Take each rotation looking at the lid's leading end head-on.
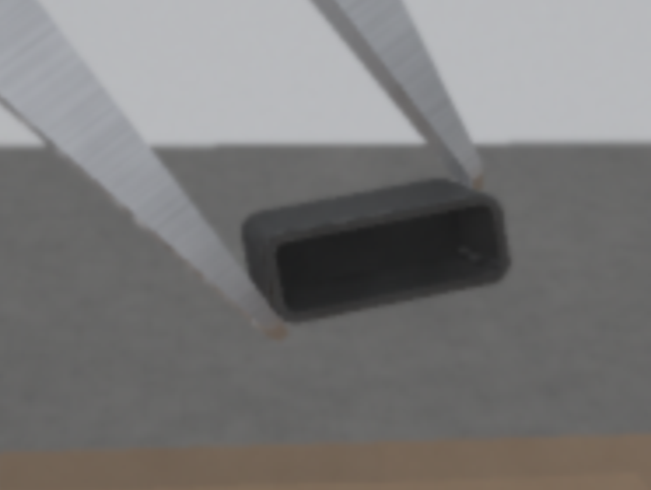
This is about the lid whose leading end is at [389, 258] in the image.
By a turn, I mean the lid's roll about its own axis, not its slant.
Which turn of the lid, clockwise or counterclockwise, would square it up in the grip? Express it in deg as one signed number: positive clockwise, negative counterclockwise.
-26
